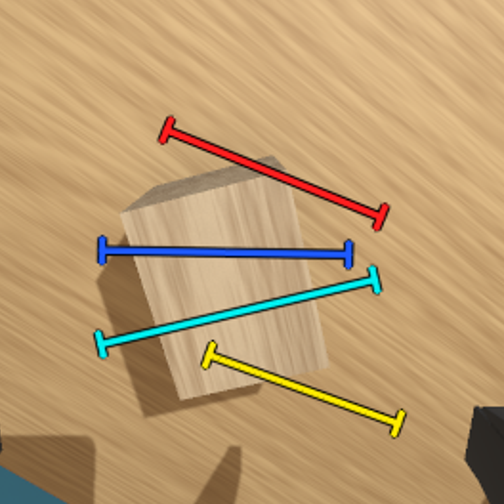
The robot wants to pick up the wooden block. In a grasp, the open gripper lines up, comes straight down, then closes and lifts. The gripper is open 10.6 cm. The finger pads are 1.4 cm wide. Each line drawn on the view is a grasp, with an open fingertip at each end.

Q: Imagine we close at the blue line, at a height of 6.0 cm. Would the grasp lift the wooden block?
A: Yes
